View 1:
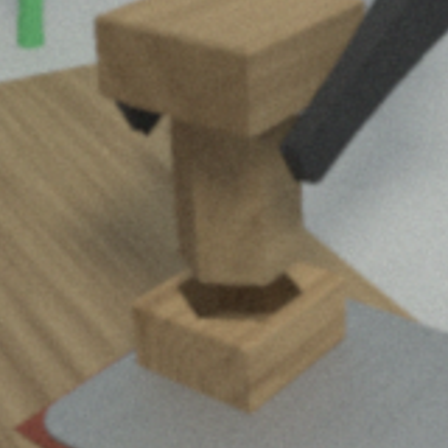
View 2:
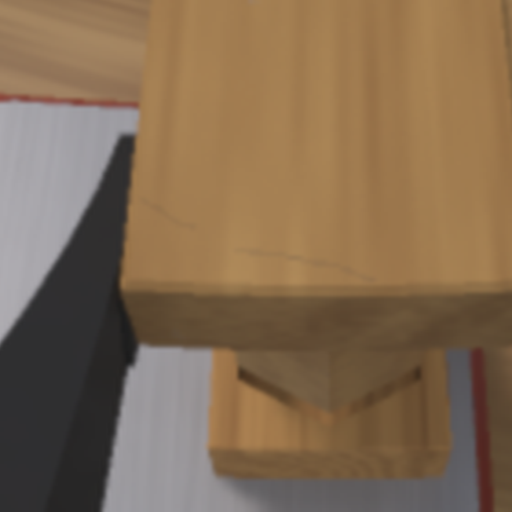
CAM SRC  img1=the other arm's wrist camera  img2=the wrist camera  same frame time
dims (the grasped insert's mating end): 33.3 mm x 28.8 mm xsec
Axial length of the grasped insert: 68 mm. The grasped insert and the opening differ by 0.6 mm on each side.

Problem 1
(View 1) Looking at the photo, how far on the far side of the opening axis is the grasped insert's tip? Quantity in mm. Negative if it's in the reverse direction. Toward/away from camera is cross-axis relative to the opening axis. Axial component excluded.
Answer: +0.9
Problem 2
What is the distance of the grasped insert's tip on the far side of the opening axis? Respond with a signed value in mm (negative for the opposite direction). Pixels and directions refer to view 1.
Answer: +0.9
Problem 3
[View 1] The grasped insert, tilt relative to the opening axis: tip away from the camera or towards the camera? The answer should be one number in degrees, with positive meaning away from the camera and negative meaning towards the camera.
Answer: 0
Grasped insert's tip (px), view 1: [240, 255]
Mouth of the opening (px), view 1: [239, 290]
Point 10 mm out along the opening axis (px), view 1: [237, 257]
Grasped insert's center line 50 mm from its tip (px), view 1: [232, 77]
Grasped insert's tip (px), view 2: [329, 321]
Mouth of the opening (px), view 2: [329, 335]
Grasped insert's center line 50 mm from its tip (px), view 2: [329, 188]
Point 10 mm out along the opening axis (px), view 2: [329, 314]
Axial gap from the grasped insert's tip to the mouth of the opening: 9.9 mm
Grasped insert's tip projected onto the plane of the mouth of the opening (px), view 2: [329, 341]
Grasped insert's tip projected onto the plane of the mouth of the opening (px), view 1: [242, 288]
